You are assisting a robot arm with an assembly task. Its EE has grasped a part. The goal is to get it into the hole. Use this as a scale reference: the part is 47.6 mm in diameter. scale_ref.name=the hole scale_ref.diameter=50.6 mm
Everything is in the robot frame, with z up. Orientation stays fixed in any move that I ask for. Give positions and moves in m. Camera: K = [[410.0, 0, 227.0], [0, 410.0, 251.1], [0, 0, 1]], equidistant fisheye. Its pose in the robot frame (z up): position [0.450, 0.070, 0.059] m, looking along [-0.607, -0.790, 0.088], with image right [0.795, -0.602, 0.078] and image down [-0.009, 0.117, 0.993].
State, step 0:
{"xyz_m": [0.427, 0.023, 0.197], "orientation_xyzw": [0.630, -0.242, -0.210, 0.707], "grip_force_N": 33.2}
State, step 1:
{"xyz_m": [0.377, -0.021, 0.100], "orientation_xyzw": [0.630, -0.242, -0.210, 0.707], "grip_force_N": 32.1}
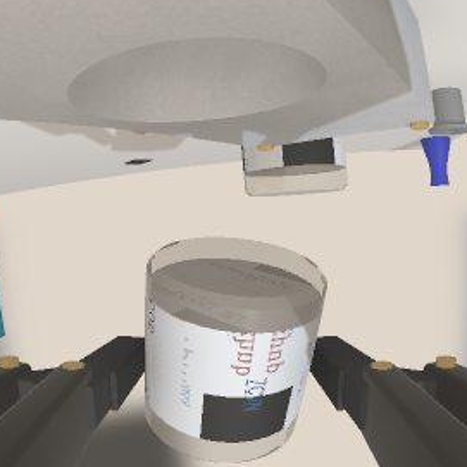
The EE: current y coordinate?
-0.021
